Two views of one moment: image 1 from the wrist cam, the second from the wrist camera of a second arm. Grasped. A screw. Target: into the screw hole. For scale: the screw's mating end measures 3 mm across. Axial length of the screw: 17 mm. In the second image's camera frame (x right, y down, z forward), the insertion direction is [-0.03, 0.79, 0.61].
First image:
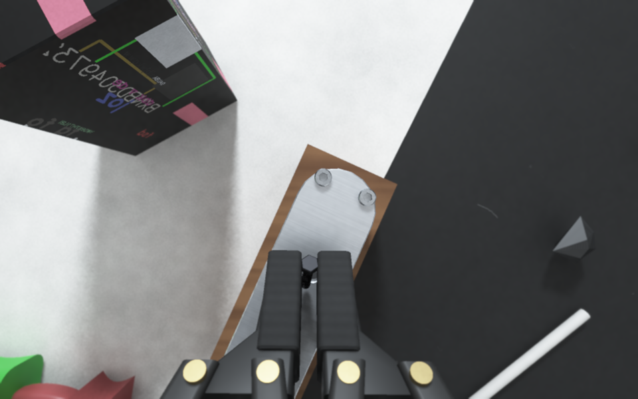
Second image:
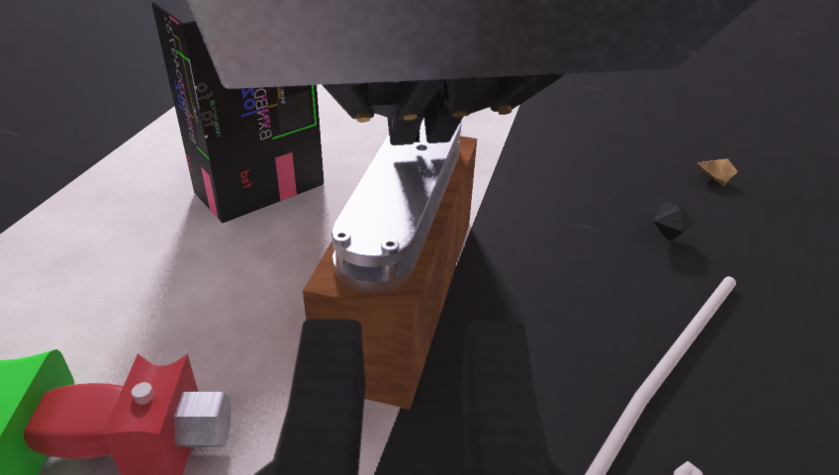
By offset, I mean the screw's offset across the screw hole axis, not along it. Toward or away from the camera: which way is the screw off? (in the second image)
Toward the camera

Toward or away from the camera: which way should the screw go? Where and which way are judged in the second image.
Away from the camera
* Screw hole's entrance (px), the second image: [421, 147]
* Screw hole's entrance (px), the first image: [312, 275]
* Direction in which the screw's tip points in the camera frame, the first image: [-0.08, 0.54, 0.84]

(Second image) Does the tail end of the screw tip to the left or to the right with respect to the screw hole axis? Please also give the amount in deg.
Hard to tell from this view: probably between 6° left and 29° right. I'd look again from closer, or from another side.
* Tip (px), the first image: [305, 284]
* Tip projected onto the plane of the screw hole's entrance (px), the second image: [416, 150]
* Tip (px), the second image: [416, 142]
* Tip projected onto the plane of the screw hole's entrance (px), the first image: [305, 282]

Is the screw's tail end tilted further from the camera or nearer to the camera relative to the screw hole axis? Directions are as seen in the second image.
Further
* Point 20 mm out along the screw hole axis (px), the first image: [313, 290]
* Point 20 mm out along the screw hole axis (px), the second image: [423, 100]
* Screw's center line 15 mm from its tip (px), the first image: [309, 266]
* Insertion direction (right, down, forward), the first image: [-0.01, 0.01, 1.00]
